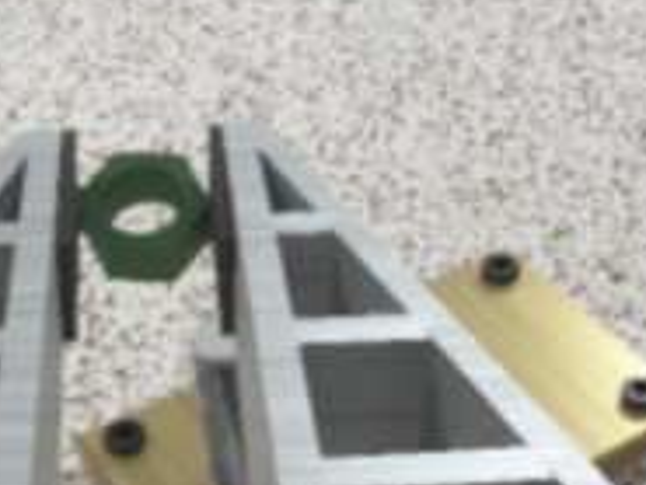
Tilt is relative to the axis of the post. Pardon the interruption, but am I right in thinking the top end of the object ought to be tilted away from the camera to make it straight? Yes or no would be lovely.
Yes
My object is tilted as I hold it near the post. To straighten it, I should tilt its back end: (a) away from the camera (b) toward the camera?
a
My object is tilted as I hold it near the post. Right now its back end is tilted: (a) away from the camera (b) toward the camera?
b
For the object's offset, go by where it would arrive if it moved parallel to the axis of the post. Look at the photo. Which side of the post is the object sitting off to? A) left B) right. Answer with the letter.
A
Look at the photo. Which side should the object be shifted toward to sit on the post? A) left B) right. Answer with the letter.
B
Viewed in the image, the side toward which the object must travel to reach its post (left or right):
Right
